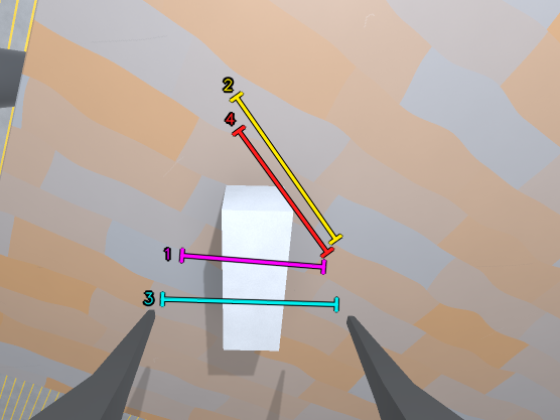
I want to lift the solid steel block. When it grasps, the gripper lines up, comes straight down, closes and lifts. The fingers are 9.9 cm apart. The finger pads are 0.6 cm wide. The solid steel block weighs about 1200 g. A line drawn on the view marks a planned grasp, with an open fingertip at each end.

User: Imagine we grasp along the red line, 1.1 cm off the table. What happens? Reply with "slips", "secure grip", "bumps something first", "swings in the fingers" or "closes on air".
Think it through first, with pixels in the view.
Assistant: Open fingertips: (238, 130) and (327, 252)
Way in: clear.
The fingers overlap it by 2.9 cm from their tips.
They meet a corner or a slope.
That's too steep for friction to hold.
Answer: slips
